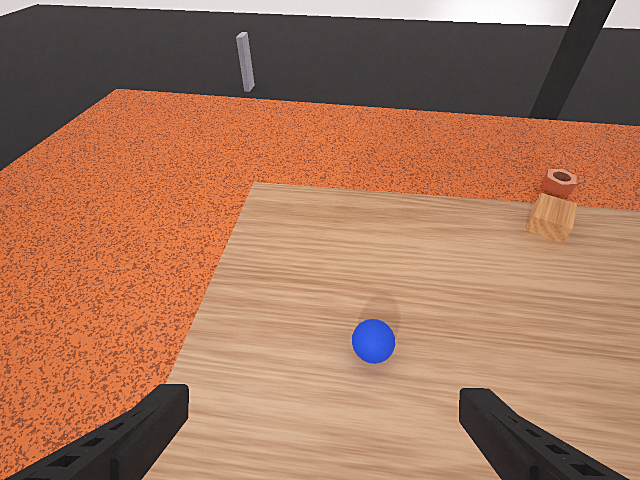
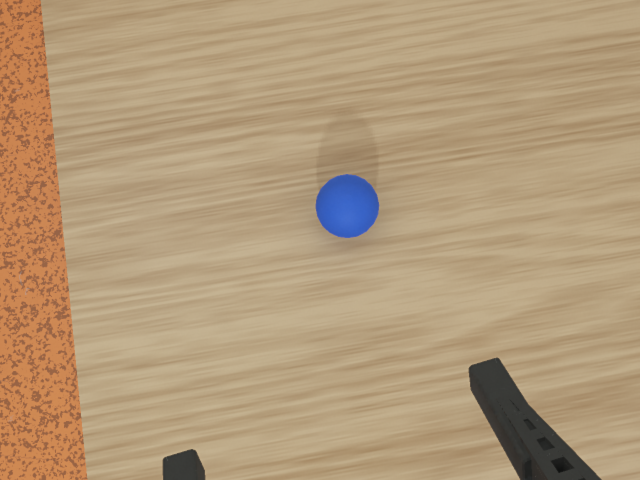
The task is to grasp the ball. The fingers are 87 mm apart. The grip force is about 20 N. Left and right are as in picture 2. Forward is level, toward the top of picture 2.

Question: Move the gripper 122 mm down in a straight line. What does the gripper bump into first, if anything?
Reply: Nothing
